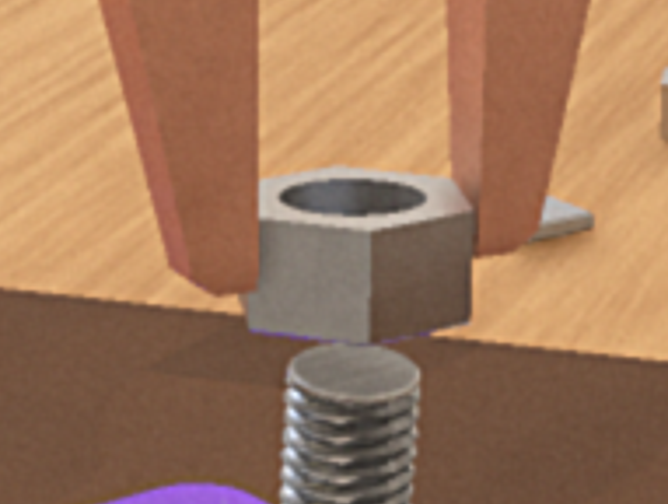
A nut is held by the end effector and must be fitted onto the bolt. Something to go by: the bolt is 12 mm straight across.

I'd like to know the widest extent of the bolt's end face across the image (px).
131 px
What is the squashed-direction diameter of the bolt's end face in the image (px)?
55 px
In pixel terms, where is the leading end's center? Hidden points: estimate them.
(351, 310)
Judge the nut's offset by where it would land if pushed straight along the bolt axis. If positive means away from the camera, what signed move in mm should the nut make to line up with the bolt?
-2.0 mm
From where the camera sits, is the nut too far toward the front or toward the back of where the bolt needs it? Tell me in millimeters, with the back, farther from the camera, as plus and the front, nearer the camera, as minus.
+2.0 mm
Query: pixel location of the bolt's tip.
(354, 368)
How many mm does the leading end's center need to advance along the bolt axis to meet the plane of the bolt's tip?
4.6 mm
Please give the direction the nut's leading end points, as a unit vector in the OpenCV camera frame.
[-0.01, 0.94, 0.33]
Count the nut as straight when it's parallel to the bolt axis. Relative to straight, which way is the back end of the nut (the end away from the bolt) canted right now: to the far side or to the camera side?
Far side
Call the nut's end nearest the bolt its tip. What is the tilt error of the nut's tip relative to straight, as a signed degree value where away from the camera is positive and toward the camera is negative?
-7°
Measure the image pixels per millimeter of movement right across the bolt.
11.4
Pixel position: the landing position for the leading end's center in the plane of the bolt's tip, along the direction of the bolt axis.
(348, 358)
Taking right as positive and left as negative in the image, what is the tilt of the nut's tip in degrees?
3°
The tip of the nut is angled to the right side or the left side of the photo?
It is angled to the right side.
